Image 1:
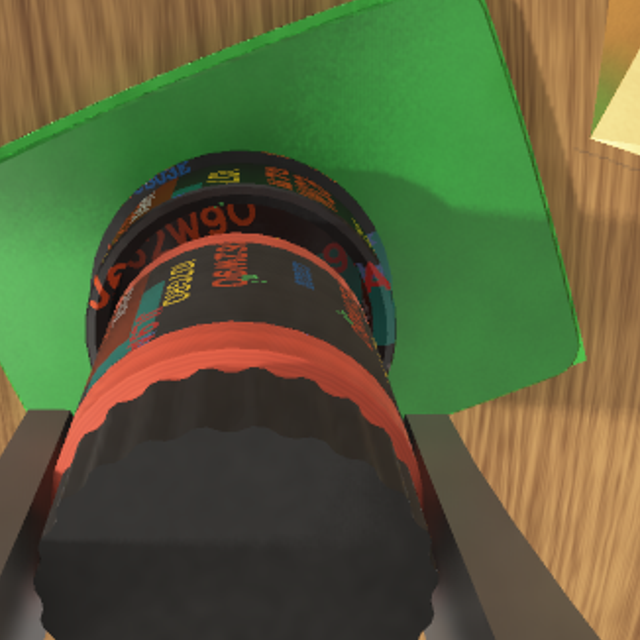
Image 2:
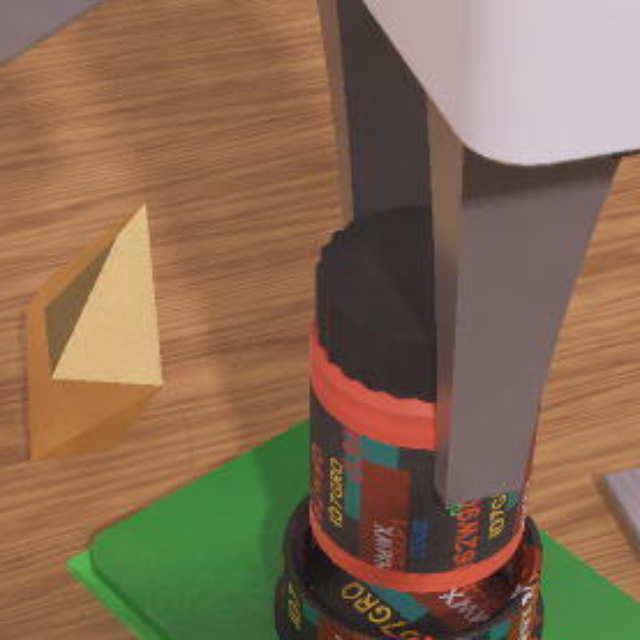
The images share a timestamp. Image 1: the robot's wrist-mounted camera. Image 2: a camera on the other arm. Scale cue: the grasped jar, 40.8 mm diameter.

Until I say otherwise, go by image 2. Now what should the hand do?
It's lined up and straight, so guide it straight in.
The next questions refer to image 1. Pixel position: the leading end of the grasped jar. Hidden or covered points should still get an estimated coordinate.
(238, 357)
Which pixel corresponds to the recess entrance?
(240, 338)
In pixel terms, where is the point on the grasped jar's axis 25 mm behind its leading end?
(237, 435)
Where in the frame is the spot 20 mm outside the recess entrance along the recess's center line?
(240, 392)
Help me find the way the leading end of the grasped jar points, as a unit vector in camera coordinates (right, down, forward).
[0.00, -0.44, 0.90]
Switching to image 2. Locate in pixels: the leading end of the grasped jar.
(416, 521)
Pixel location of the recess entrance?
(413, 545)
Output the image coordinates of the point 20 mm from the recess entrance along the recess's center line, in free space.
(418, 471)
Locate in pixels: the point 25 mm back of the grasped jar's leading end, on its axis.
(423, 423)
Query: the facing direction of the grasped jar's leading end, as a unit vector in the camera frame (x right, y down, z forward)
[-0.04, 0.69, 0.72]
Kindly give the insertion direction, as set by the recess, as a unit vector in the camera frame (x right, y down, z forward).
[-0.04, 0.69, 0.72]
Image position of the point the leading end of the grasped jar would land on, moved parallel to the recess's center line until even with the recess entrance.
(415, 546)
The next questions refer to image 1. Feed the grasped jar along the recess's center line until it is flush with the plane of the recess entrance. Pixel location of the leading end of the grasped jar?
(239, 340)
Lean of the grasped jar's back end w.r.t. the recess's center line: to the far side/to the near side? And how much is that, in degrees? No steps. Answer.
0.1° to the near side
